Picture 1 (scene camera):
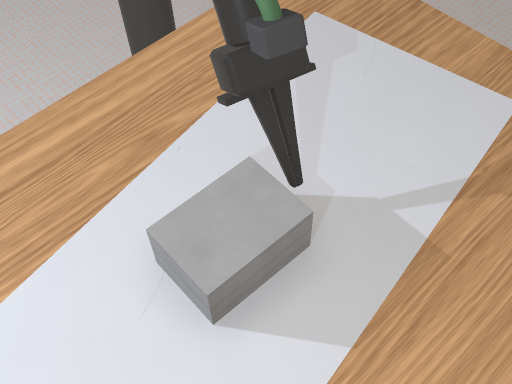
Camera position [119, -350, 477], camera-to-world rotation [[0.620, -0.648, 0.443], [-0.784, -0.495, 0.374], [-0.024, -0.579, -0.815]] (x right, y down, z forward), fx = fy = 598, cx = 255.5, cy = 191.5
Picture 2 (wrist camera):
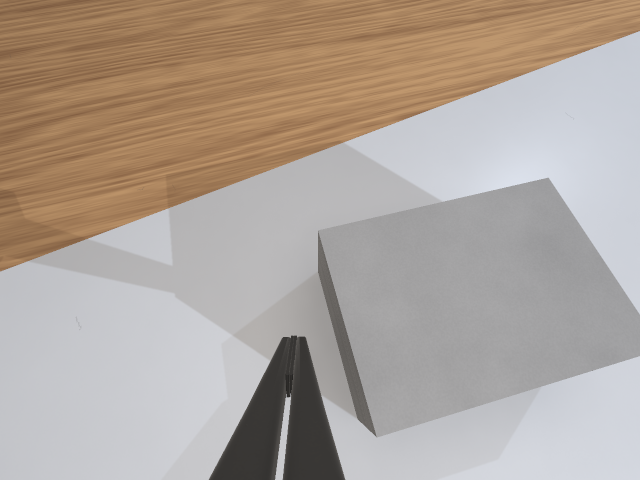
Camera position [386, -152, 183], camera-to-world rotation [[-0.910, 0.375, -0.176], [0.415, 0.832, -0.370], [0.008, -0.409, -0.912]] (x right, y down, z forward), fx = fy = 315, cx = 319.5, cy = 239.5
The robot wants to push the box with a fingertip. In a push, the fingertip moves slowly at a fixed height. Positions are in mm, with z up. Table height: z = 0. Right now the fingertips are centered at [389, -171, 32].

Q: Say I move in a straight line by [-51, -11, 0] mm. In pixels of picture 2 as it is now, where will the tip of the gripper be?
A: [381, 279]

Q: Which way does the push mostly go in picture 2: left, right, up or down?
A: right

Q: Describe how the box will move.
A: It slides, and turns clockwise by about 10° (seen from above).
